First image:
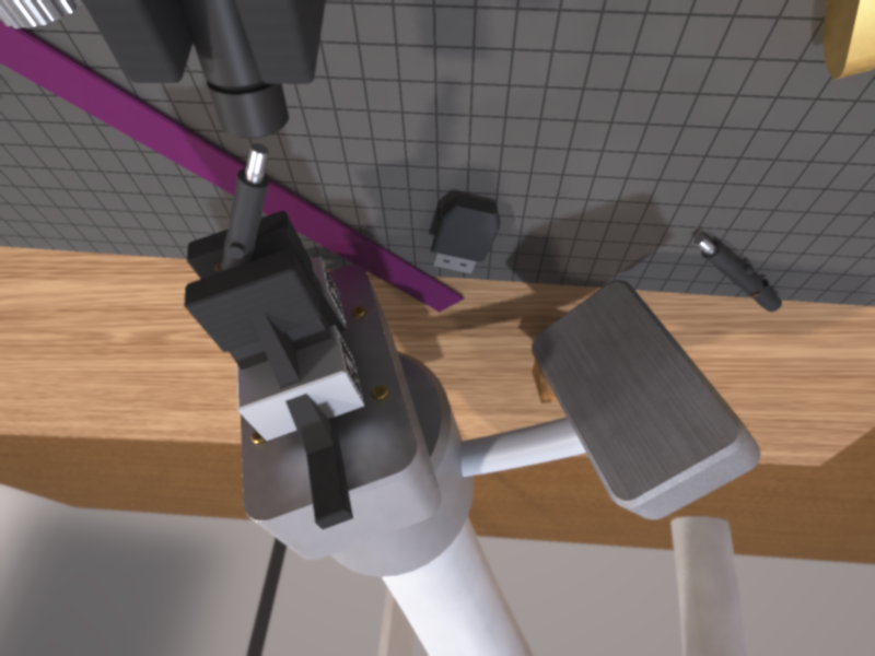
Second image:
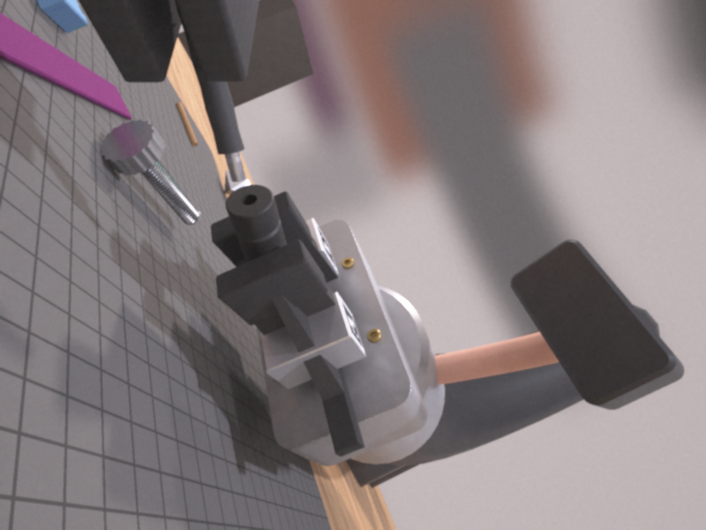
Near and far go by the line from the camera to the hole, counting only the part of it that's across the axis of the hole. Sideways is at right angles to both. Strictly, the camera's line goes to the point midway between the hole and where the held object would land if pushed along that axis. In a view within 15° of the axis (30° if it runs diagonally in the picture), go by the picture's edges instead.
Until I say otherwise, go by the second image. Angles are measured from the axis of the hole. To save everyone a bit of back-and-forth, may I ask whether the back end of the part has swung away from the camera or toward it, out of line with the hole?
Away

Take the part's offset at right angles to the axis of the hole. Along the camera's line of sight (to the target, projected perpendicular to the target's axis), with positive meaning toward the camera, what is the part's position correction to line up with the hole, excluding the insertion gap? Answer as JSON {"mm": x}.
{"mm": 1.0}

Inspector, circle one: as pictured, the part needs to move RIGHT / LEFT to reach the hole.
Right
